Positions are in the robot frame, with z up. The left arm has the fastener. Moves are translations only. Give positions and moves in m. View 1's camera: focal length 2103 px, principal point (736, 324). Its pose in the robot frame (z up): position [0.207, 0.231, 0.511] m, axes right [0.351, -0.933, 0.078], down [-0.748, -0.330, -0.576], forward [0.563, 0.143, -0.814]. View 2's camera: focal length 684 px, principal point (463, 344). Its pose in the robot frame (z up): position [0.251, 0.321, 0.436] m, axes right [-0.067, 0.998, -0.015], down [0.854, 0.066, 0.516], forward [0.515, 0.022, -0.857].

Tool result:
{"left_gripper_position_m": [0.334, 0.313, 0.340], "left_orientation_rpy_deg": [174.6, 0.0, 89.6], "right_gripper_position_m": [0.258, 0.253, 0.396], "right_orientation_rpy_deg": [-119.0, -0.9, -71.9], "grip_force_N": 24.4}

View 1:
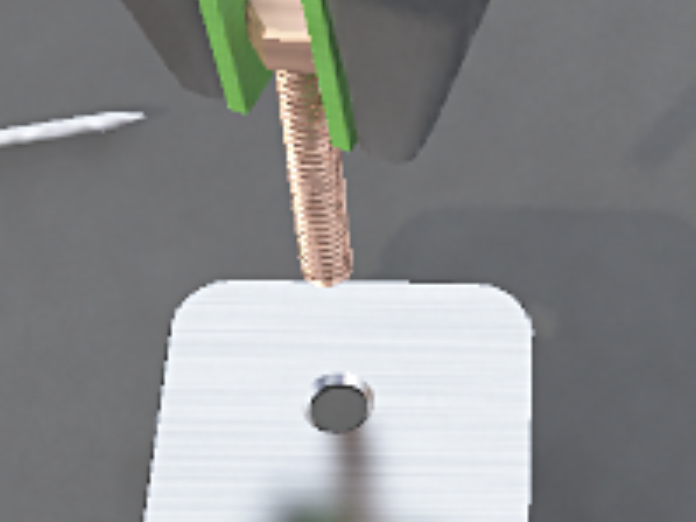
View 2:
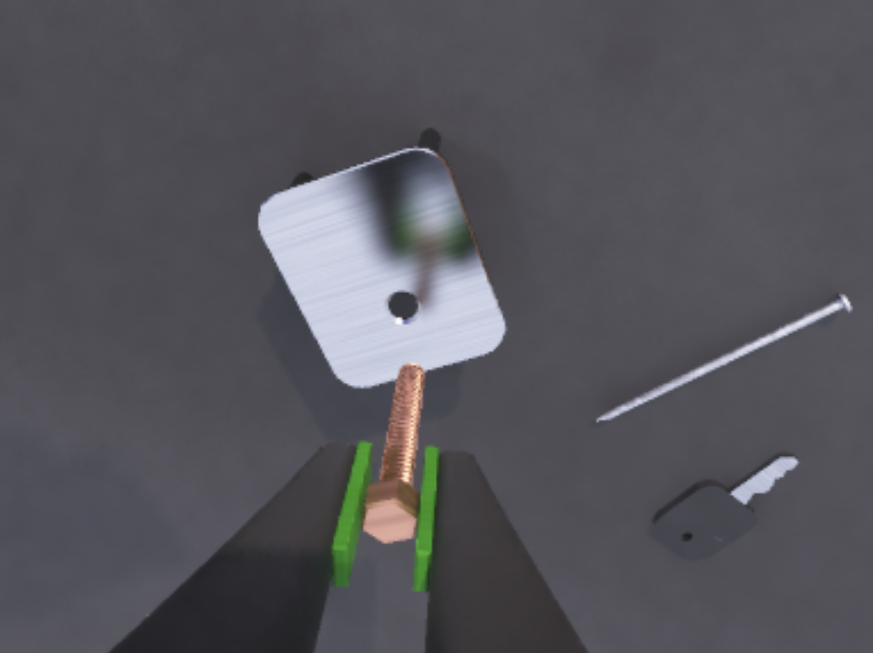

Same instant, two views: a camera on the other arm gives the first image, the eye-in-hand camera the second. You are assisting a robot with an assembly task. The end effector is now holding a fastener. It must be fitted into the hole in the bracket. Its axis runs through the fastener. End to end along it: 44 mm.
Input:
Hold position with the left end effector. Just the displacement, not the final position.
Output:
[0.000, 0.000, 0.000]
